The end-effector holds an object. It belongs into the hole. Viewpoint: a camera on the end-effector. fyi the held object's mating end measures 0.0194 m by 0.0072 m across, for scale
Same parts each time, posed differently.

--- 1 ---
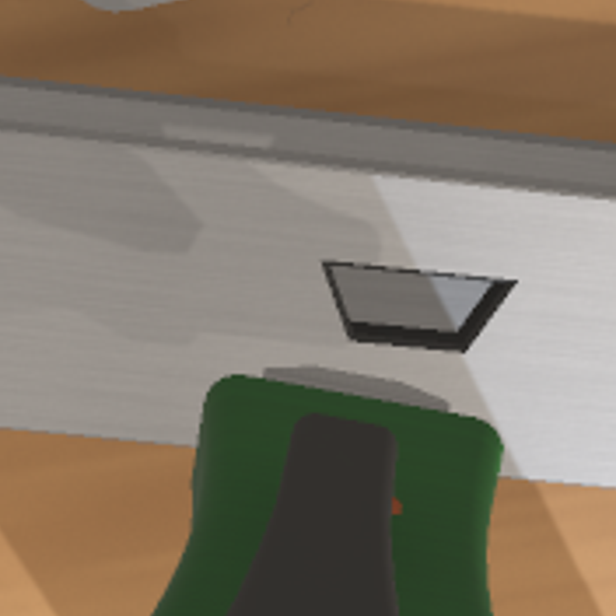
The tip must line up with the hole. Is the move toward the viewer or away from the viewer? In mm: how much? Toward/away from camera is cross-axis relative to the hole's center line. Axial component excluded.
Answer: 0 mm
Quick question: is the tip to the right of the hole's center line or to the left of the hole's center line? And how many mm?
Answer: left, 9 mm
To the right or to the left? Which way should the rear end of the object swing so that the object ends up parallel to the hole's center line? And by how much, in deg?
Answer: right, 7 degrees
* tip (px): [354, 388]
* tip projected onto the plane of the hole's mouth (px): [340, 334]

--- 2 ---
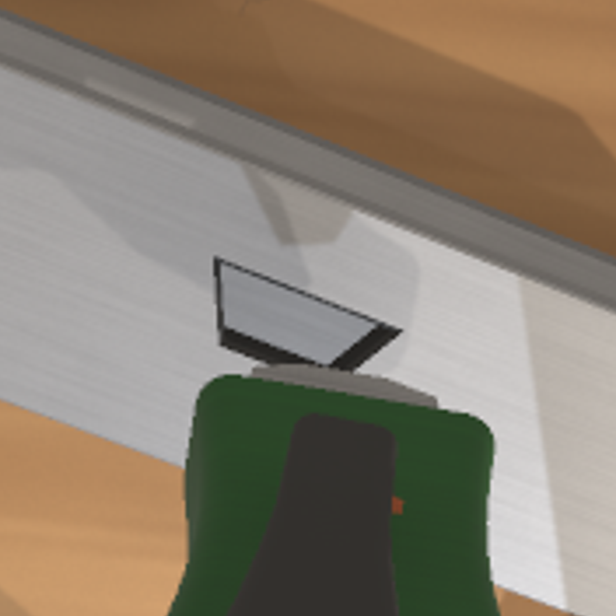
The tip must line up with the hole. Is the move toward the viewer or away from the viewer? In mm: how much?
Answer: toward, 4 mm
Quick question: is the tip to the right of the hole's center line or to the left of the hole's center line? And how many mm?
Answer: right, 4 mm
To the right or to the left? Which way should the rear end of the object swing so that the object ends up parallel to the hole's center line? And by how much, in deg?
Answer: right, 5 degrees
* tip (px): [339, 385]
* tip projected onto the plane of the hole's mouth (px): [333, 359]

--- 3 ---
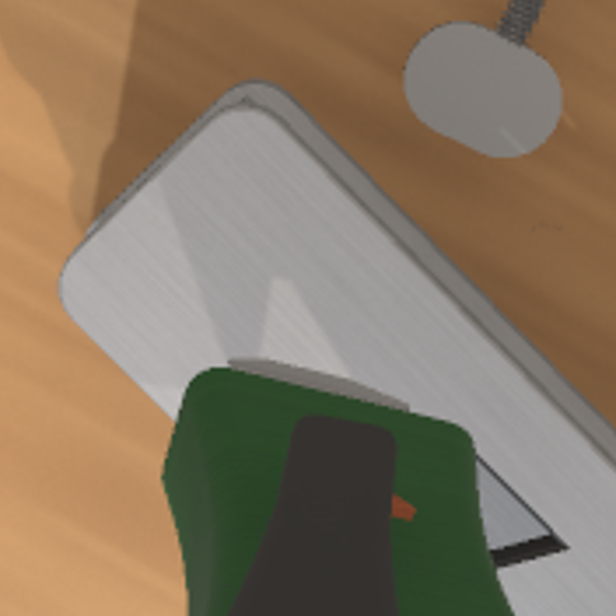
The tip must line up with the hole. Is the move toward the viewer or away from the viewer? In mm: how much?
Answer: away, 25 mm
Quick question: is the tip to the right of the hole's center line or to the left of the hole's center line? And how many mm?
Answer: left, 20 mm
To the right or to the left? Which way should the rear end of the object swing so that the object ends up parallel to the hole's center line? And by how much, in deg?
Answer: left, 6 degrees
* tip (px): [303, 383]
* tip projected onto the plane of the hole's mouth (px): [313, 314]

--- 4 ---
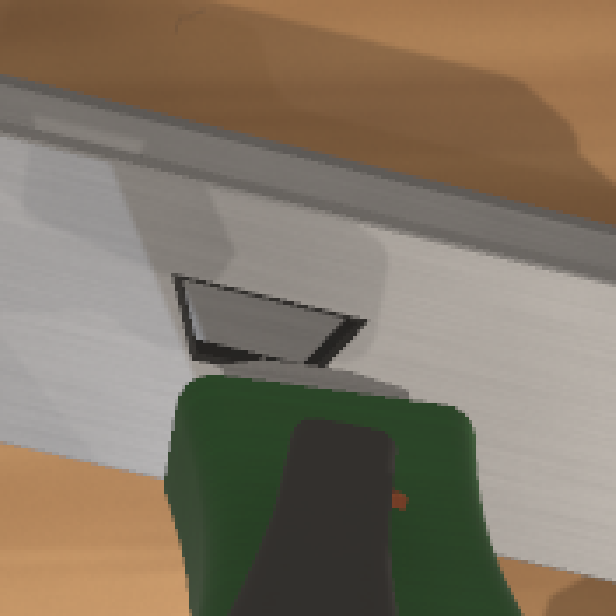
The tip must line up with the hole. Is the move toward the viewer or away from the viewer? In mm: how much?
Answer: toward, 2 mm
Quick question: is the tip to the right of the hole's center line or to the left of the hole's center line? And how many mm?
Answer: right, 4 mm
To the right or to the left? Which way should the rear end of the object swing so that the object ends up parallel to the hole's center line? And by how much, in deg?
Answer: 0 degrees
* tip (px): [304, 380]
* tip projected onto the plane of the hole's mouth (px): [297, 343]

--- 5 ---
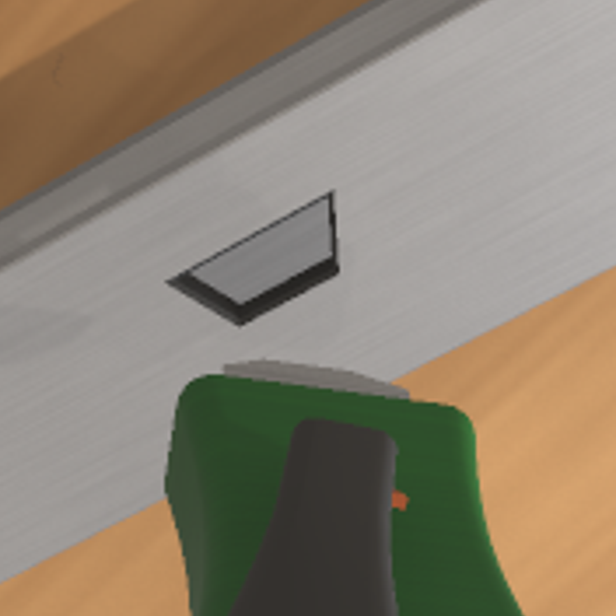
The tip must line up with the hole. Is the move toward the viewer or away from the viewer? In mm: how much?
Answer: toward, 4 mm
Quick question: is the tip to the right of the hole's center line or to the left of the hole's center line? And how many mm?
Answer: right, 4 mm
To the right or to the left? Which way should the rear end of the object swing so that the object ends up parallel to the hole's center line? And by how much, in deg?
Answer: left, 4 degrees
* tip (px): [304, 380]
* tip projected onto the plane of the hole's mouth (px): [305, 299]

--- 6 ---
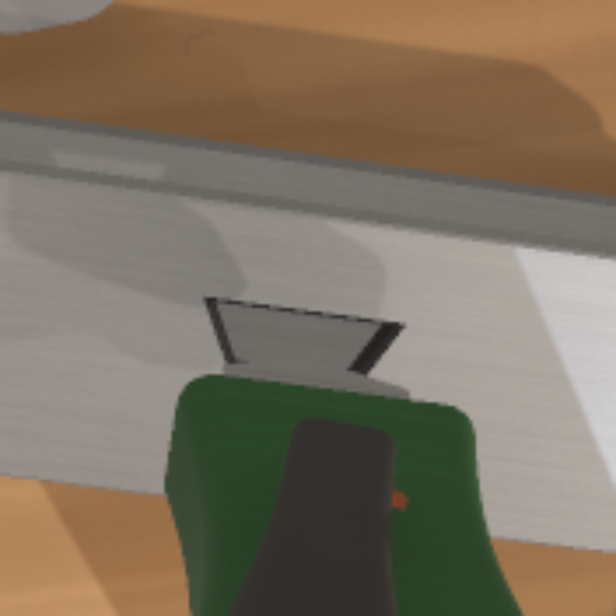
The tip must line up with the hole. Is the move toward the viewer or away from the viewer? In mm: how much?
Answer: 0 mm
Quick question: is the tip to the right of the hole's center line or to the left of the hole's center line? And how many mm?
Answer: 0 mm
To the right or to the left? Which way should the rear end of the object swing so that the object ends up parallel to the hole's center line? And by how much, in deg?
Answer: 0 degrees
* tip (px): [304, 380]
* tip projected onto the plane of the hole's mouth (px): [298, 349]

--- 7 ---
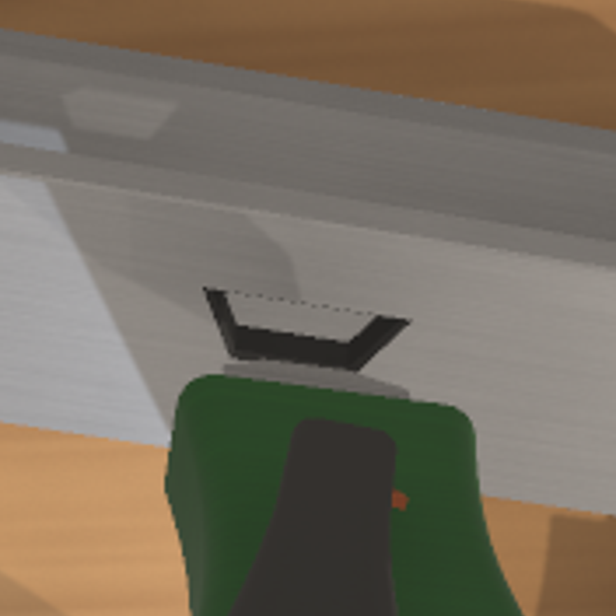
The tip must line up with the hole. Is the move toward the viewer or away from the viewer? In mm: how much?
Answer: toward, 2 mm
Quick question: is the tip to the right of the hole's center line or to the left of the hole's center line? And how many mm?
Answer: right, 1 mm
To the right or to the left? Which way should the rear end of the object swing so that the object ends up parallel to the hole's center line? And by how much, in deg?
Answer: left, 4 degrees
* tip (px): [304, 380]
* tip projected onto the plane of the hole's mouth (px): [304, 349]

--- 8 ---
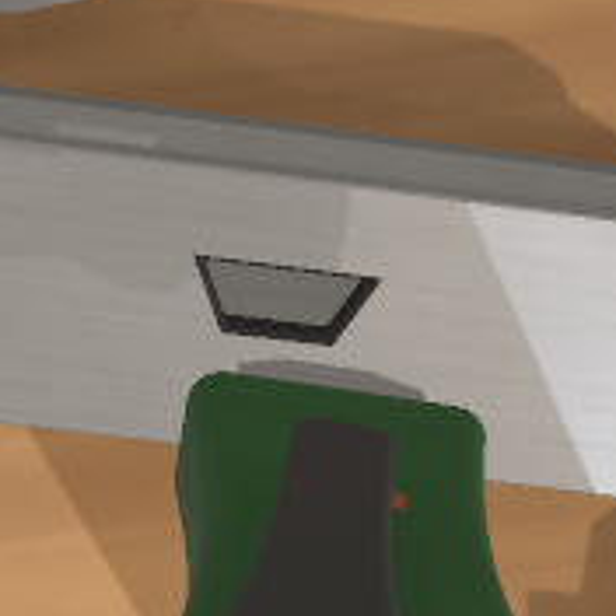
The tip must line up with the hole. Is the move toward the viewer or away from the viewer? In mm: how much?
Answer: 0 mm
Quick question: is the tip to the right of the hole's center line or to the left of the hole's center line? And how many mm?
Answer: right, 3 mm
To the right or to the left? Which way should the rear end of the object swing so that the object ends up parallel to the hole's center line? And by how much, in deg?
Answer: right, 3 degrees
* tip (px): [322, 379]
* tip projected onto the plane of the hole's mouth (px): [305, 297]
